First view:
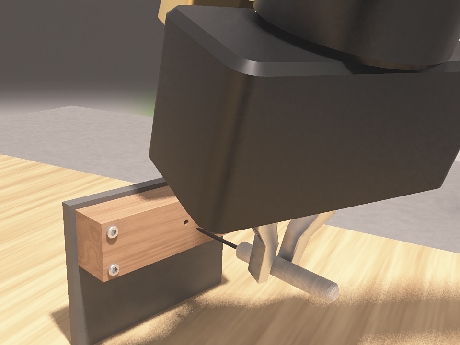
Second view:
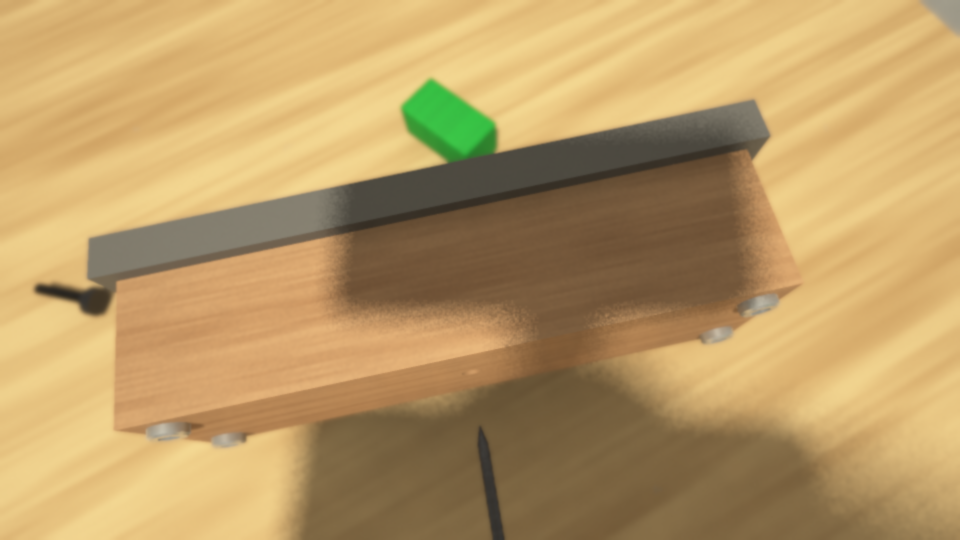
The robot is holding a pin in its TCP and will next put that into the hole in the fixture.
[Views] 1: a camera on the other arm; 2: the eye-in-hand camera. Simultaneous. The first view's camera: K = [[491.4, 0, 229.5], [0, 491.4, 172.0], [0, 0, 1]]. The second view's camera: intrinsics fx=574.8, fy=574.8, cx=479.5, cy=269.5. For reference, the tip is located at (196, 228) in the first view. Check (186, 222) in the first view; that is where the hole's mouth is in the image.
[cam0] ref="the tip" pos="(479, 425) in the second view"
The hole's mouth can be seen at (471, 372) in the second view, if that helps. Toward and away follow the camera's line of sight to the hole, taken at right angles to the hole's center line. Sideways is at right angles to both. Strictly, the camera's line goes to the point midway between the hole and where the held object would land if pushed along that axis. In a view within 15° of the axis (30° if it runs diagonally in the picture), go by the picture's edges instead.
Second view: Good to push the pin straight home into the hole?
Yes. It's lined up and straight, so guide it straight in.
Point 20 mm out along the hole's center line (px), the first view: (210, 233)
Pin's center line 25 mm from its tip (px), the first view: (227, 243)
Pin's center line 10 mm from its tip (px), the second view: (489, 486)
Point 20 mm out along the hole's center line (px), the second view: (495, 489)
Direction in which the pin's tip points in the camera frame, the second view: [-0.17, -0.92, 0.35]
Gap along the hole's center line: 9 mm
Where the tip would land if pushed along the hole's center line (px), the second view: (469, 372)
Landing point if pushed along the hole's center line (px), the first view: (185, 223)
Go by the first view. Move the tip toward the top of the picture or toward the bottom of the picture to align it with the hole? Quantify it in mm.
1 mm up
